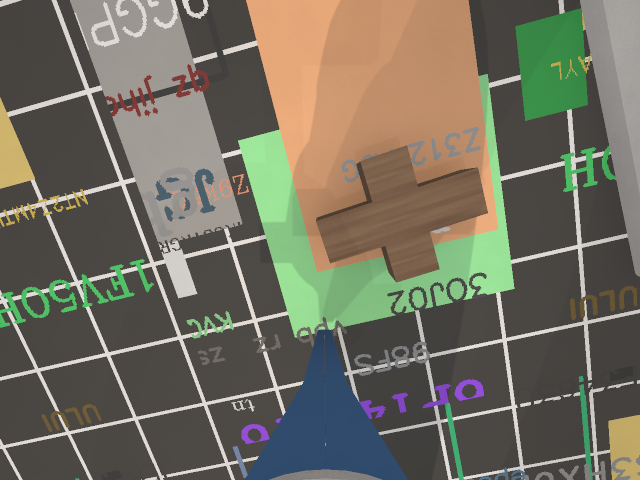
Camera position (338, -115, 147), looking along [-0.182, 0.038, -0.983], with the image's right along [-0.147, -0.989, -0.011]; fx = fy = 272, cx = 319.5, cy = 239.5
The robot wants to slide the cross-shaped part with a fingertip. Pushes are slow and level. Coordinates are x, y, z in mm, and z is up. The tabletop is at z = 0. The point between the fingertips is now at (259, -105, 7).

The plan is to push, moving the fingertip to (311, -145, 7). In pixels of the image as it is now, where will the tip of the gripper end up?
(387, 231)

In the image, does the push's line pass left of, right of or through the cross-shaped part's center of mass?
Through it

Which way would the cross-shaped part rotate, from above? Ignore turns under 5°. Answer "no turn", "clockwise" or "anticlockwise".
no turn

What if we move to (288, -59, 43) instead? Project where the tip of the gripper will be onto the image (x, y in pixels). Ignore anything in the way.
(207, 329)

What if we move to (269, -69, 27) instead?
(249, 346)
